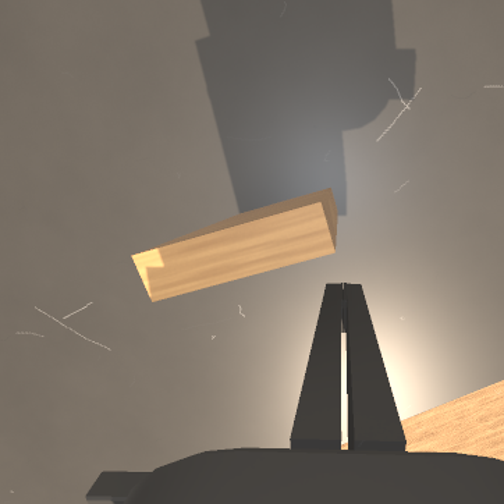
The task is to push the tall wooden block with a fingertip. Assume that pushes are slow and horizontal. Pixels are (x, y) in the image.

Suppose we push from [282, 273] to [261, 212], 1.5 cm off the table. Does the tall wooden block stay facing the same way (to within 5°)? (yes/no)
no
